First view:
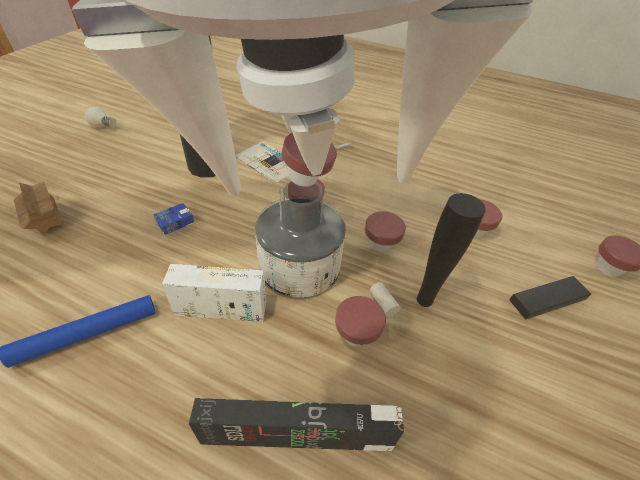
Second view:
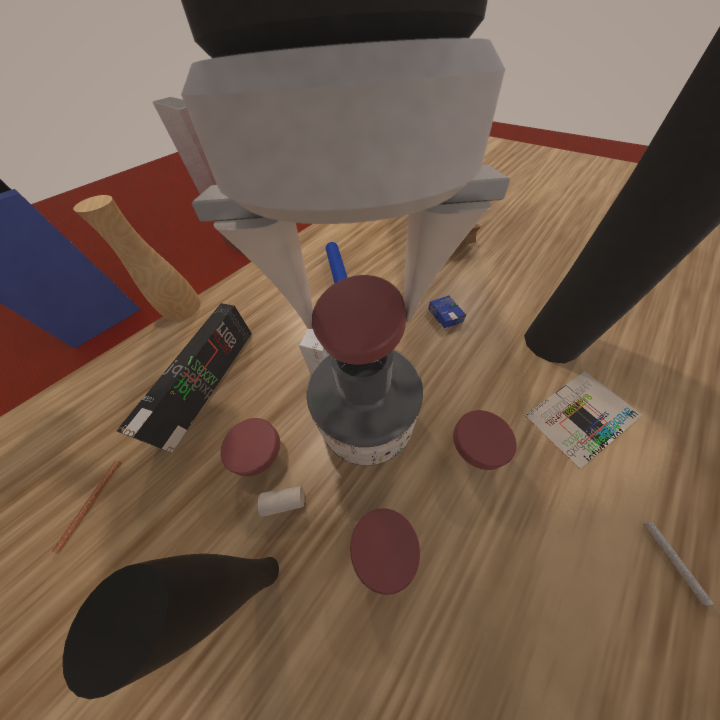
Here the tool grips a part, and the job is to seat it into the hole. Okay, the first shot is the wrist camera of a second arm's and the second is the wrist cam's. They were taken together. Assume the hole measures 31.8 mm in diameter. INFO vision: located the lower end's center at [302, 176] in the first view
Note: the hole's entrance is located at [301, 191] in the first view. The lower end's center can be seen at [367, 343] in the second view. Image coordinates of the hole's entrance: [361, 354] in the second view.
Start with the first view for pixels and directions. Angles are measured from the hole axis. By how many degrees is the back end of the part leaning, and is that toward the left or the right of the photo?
11°, toward the right.
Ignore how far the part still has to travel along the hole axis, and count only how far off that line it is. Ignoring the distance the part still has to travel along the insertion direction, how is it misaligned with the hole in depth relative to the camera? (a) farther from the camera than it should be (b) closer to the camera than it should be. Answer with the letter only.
a
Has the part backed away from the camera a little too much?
Yes
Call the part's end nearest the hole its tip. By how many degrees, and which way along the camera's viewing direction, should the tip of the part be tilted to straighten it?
5° toward the camera
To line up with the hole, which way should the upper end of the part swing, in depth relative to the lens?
Away from the lens
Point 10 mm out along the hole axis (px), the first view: [301, 181]
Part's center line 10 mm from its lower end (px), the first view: [304, 167]
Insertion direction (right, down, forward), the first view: [-0.05, 0.69, 0.72]
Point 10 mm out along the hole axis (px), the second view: [360, 344]
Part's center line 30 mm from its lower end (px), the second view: [357, 313]
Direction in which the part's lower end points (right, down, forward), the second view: [0.19, 0.40, 0.90]
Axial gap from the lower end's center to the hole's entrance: 12.9 mm
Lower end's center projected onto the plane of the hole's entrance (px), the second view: [368, 356]
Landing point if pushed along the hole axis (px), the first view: [302, 188]
